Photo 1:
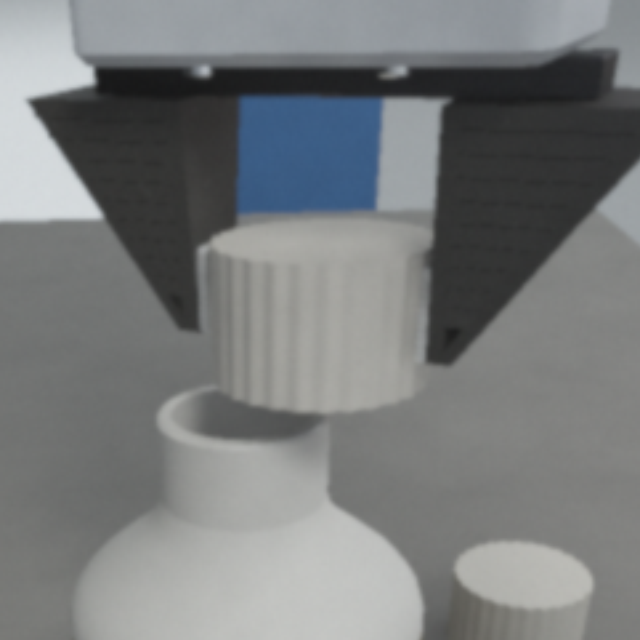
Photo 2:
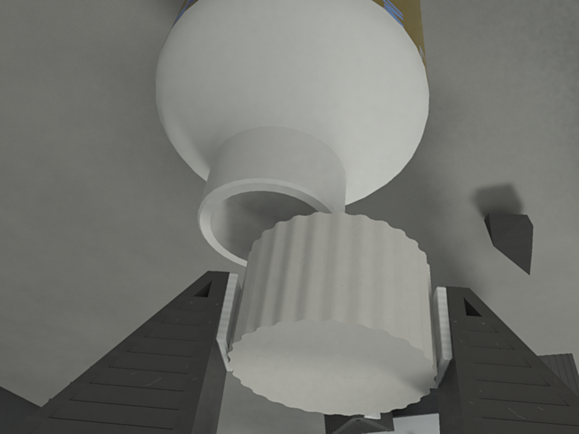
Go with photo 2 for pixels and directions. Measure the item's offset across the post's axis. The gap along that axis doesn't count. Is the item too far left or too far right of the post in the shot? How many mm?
Right, 17.7 mm
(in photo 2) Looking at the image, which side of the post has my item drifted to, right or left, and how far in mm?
Right, 17.7 mm
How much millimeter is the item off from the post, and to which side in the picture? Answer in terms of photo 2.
17.7 mm to the right
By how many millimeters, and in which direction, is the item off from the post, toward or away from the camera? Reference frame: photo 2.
1.0 mm toward the camera
